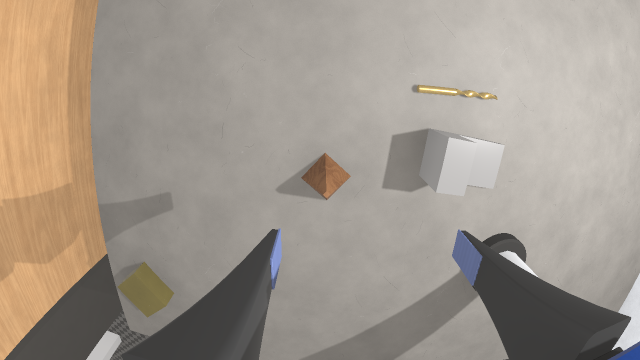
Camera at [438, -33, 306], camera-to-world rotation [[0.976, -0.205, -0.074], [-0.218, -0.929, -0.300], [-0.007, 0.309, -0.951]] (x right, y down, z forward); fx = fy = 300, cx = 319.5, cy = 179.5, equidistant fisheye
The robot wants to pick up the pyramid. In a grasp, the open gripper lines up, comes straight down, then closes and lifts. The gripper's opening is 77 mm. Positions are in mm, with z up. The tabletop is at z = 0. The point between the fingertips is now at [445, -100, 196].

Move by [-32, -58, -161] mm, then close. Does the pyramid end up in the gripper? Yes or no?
No

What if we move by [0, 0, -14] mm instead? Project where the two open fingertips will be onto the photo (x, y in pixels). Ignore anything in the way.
[285, 227] and [444, 229]

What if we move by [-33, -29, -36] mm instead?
[248, 262] and [379, 266]

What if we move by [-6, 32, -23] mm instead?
[257, 159] and [420, 164]

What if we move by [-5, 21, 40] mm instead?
[229, 251] and [487, 251]

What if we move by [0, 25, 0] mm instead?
[264, 188] and [452, 192]

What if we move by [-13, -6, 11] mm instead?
[253, 272] and [437, 274]

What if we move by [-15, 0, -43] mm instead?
[266, 208] and [402, 211]

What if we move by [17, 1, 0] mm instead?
[320, 233] and [487, 231]
